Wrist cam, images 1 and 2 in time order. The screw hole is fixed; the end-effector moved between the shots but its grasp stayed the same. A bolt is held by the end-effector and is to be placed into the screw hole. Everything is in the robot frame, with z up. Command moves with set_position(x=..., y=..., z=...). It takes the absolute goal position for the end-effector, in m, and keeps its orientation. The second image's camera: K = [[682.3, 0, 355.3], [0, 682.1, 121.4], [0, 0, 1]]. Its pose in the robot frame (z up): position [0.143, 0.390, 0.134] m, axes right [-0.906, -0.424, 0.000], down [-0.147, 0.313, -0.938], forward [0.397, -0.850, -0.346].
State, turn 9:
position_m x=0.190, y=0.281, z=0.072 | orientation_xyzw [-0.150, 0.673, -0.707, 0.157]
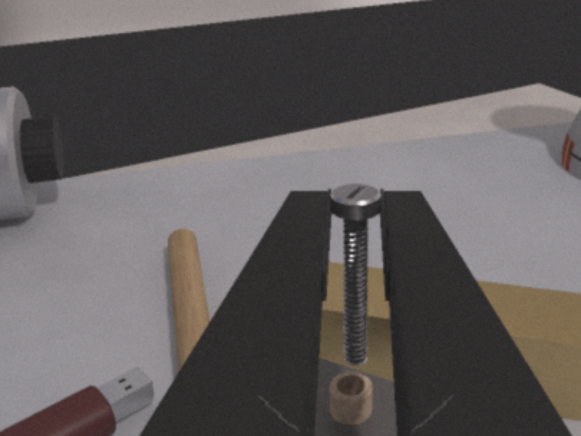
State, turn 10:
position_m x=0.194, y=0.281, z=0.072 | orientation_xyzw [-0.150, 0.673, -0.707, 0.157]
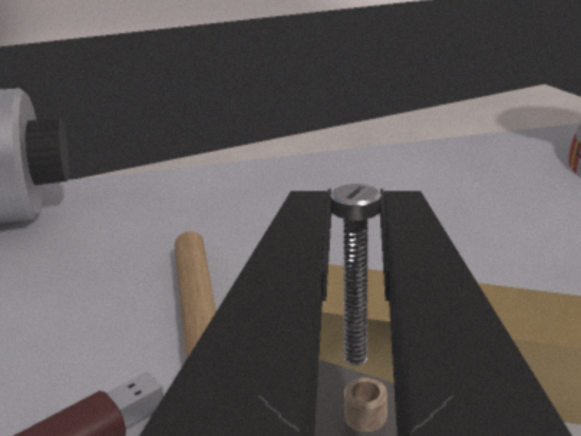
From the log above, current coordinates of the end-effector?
x=0.194, y=0.281, z=0.072
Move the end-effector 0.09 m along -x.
set_position(x=0.104, y=0.281, z=0.072)
